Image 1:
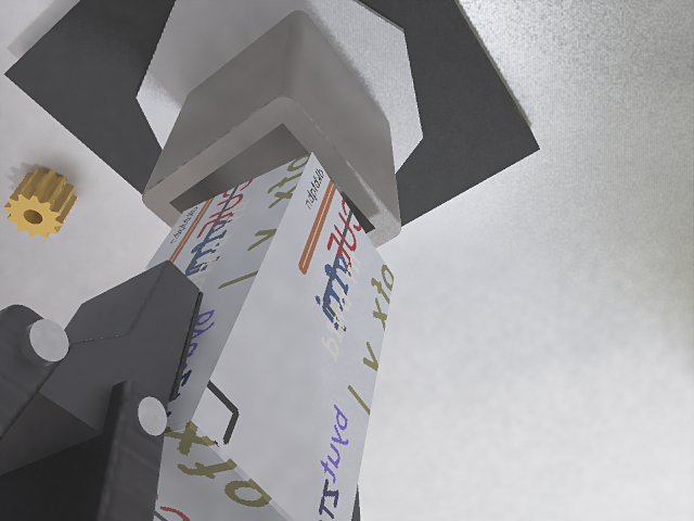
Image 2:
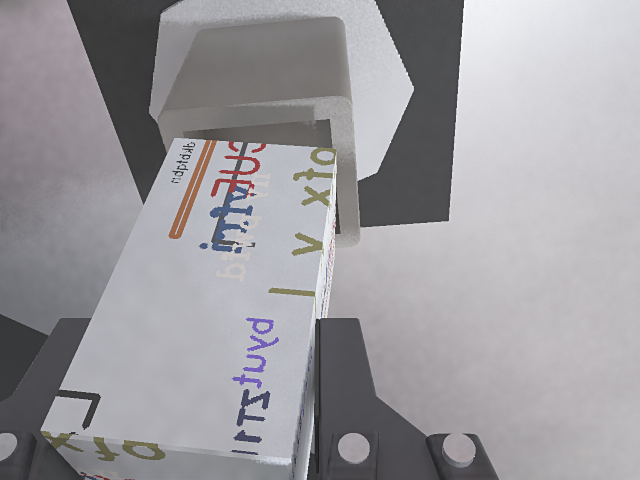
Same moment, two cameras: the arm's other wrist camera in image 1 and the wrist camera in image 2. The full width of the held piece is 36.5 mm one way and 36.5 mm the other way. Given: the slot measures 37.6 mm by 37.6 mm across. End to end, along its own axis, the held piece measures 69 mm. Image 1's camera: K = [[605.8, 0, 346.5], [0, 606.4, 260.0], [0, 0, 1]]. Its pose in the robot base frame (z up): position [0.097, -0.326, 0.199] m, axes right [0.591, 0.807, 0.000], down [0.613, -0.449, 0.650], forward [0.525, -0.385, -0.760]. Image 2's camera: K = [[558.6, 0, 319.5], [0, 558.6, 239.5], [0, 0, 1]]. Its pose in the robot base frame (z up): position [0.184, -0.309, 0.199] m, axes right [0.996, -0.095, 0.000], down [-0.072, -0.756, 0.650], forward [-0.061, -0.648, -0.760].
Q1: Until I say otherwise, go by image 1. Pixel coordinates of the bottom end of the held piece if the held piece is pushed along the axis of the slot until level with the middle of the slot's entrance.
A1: (294, 206)
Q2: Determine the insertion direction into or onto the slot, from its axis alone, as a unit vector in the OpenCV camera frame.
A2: [0.00, -0.65, 0.76]
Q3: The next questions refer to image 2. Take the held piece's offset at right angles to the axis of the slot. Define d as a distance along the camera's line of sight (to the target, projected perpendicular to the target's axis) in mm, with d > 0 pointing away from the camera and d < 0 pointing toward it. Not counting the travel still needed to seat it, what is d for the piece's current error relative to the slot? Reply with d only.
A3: -6.0
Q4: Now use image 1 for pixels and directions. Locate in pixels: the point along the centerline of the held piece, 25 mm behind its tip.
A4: (259, 316)
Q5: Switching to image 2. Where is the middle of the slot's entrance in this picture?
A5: (267, 186)
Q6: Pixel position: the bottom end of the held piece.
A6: (262, 200)
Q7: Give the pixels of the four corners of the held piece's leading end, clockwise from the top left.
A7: (177, 138), (334, 148), (333, 253), (203, 242)
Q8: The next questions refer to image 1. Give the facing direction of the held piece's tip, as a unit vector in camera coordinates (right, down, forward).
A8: [0.17, -0.62, 0.77]
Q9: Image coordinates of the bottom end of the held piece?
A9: (289, 243)
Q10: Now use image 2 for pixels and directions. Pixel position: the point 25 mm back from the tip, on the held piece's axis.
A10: (241, 280)
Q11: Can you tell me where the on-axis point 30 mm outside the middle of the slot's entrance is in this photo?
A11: (257, 260)
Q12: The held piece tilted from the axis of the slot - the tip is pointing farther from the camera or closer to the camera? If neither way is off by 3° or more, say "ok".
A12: closer
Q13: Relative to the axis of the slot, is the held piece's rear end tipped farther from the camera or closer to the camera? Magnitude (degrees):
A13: 8.7° farther
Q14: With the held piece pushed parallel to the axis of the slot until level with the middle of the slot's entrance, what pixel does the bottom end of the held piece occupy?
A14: (266, 167)
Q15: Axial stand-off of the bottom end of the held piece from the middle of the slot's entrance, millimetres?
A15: 14.8 mm
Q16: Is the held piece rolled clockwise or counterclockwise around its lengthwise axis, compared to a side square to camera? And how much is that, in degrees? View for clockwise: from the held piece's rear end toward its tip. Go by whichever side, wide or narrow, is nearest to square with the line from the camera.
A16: 15.2° counterclockwise
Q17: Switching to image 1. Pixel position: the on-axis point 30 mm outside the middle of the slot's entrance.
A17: (261, 296)
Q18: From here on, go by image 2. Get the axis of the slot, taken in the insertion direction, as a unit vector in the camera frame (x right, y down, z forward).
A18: [0.00, -0.65, 0.76]
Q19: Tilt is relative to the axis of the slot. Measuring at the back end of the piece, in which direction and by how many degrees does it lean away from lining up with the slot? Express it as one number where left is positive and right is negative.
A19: +5.1°
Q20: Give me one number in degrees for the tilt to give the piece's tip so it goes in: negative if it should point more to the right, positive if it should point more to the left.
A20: +5.1°
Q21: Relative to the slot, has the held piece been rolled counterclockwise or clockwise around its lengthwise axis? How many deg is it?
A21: 5.4° clockwise
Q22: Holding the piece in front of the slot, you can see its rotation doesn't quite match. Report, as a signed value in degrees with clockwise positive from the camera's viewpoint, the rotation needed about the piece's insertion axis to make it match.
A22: -5.4 degrees
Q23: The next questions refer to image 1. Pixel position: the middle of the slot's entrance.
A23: (274, 215)
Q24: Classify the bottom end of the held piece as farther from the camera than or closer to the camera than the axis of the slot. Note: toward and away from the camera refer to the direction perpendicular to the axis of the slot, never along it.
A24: closer
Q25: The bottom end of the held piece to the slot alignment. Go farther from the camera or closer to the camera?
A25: farther
